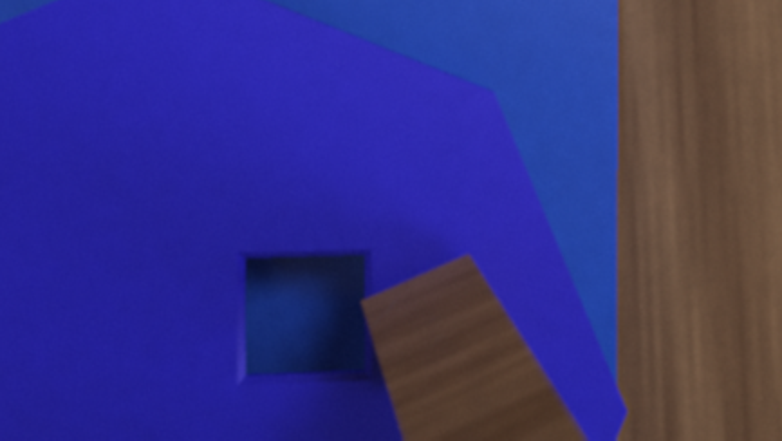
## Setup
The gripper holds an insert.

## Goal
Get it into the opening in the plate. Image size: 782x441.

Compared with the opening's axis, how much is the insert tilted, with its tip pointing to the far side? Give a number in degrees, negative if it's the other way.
-1

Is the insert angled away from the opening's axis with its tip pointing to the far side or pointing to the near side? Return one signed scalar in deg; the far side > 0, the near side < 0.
-1

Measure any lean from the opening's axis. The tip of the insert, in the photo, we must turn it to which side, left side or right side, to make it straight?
right

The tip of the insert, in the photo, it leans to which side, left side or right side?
left

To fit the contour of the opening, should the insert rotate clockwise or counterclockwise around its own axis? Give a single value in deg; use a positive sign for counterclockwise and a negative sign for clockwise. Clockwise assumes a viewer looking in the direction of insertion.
-21

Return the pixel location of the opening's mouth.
(304, 316)

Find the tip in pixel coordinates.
(435, 327)

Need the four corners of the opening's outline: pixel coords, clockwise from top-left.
(244, 259), (364, 256), (364, 373), (244, 378)

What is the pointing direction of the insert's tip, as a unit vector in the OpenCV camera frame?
[-0.23, -0.05, 0.97]

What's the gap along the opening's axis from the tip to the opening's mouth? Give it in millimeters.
1.4 mm

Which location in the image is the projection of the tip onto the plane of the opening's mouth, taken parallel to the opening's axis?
(435, 324)

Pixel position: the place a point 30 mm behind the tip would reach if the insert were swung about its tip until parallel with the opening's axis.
(441, 416)
